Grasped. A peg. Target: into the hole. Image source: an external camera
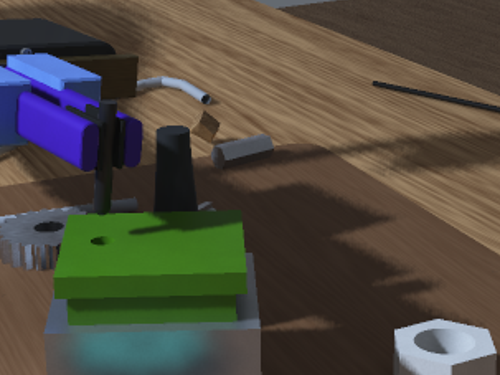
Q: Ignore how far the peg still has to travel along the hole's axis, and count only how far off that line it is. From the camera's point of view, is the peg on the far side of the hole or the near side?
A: The far side
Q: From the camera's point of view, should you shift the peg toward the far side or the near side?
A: The near side
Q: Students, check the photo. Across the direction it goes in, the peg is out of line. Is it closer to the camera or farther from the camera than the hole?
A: Farther
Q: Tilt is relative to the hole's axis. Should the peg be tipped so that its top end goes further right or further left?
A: left
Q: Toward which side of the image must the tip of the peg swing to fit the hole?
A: Right
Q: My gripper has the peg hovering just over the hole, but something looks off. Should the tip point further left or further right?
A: Further right.
